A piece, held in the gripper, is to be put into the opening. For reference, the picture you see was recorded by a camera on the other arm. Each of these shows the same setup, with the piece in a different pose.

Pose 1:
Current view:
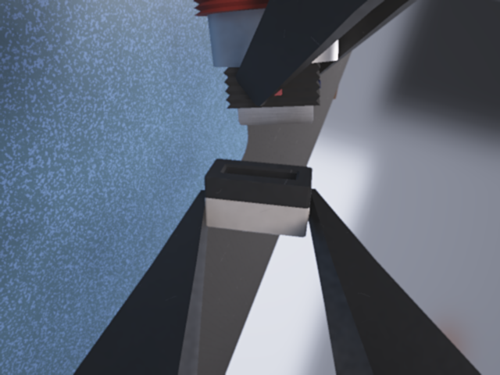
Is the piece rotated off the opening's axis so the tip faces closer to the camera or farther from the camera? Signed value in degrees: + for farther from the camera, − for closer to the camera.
-4
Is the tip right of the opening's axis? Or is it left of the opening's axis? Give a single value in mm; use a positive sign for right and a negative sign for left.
+5.5
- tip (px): (276, 122)

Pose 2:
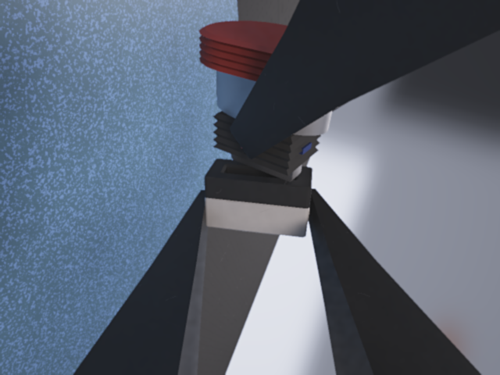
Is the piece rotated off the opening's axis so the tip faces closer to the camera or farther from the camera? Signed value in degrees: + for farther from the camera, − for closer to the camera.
+7
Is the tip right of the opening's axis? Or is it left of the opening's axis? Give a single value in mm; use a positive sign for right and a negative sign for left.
+1.7
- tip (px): (264, 166)

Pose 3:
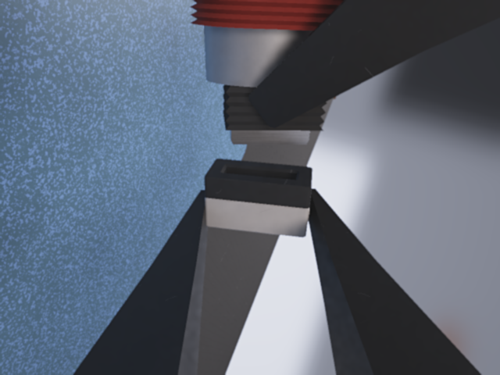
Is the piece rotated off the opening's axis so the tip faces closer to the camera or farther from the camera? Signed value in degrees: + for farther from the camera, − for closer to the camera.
0
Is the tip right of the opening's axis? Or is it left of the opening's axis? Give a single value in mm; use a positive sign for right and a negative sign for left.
+2.7
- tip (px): (268, 141)

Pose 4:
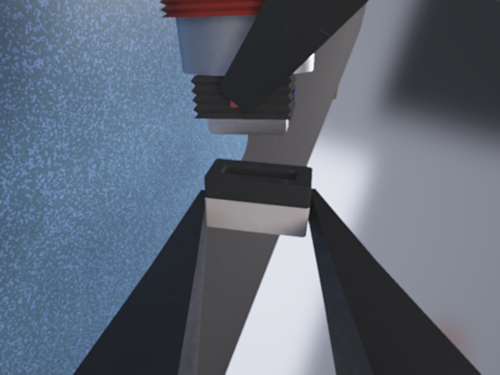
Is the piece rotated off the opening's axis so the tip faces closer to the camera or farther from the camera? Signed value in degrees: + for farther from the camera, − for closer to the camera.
-1
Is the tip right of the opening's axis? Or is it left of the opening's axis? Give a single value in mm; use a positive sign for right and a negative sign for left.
-5.4
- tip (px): (248, 131)

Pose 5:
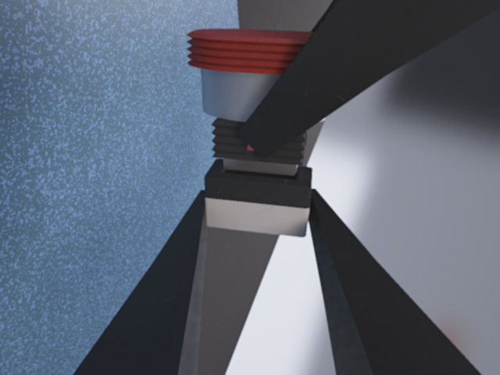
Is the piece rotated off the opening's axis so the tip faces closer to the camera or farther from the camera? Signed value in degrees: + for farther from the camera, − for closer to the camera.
0
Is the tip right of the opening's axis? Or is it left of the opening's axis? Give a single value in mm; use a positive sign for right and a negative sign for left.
0.0
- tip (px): (260, 168)

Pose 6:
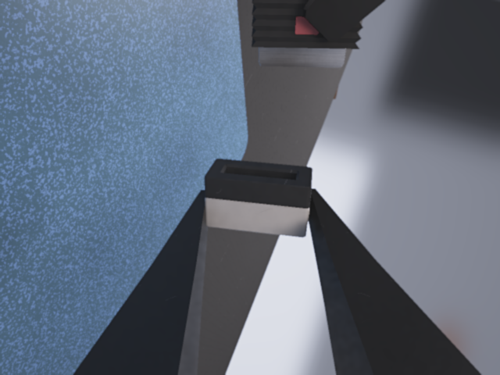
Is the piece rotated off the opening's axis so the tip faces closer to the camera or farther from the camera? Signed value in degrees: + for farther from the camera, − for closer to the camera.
+7
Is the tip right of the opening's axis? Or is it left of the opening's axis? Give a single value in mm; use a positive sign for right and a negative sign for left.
+12.7
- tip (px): (300, 64)
